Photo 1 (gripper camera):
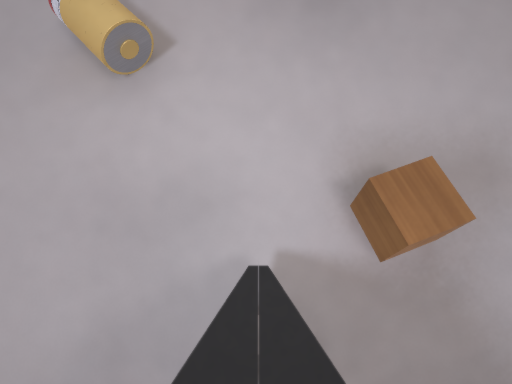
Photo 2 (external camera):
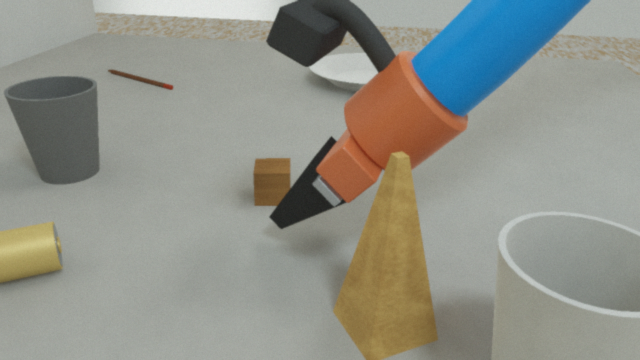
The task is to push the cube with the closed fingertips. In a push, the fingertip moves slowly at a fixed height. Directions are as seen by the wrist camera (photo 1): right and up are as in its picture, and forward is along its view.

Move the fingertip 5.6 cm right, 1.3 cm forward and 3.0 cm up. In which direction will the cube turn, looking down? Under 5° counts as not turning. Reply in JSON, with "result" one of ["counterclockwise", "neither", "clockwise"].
{"result": "clockwise"}

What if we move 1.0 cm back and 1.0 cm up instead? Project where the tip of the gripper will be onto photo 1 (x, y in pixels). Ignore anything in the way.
(258, 258)

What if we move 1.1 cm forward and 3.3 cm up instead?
(258, 193)

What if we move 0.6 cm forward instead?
(258, 274)

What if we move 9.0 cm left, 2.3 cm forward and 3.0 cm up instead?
(65, 199)

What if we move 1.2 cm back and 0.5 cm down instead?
(258, 301)
